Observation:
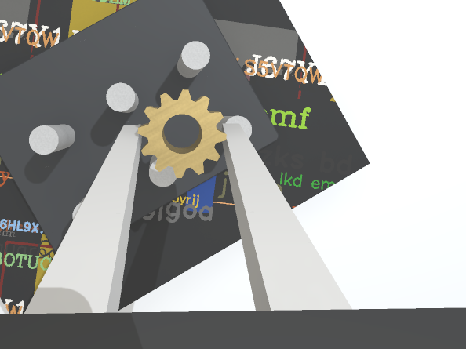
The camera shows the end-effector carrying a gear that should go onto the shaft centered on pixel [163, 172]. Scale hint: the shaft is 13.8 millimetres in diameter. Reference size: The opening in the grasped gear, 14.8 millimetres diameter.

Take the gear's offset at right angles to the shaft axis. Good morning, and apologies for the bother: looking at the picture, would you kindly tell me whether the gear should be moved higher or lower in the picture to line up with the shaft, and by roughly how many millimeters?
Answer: Lower, by 21.0 mm
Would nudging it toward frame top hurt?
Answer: Yes
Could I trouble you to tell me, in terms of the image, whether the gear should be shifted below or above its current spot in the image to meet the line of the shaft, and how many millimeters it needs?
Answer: Below, 21.0 mm
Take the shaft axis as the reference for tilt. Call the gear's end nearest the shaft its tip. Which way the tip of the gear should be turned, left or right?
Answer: It should be turned to the left.
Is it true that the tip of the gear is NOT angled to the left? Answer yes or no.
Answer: yes
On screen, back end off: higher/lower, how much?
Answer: Lower, 2°
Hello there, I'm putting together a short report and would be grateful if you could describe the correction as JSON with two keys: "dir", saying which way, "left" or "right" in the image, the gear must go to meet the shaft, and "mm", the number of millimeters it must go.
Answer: {"dir": "left", "mm": 7.1}
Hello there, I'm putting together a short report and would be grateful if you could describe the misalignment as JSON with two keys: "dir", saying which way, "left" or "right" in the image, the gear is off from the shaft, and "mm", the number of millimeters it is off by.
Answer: {"dir": "right", "mm": 7.1}
